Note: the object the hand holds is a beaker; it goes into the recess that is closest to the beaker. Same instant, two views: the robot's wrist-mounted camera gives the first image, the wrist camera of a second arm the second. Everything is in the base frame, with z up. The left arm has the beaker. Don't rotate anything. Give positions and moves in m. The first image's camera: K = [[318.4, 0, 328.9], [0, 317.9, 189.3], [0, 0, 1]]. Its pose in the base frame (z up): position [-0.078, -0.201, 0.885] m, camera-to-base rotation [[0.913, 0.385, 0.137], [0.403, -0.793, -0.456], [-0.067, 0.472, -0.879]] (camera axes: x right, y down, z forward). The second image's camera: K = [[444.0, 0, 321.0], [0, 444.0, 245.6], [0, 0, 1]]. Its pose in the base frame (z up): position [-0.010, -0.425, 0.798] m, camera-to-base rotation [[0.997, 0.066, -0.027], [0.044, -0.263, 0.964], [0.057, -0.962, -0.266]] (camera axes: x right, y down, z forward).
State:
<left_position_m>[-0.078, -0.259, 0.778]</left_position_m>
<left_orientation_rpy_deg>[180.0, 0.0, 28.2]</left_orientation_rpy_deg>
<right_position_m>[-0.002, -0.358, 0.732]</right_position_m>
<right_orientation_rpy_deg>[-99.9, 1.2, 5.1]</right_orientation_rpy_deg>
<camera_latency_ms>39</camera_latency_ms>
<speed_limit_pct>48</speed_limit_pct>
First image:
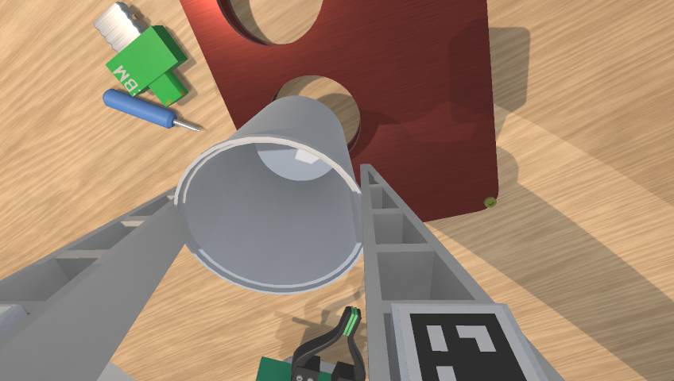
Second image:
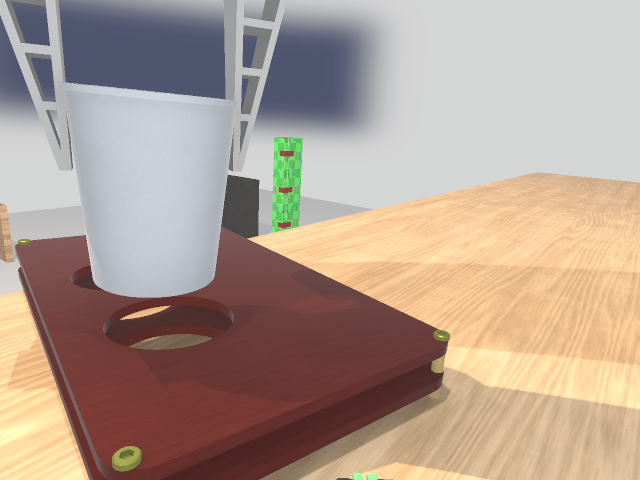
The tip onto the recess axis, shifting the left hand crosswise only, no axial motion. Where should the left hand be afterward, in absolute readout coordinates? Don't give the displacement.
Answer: [-0.074, -0.255, 0.778]
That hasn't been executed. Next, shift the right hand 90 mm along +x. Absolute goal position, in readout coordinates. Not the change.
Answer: [0.088, -0.358, 0.732]
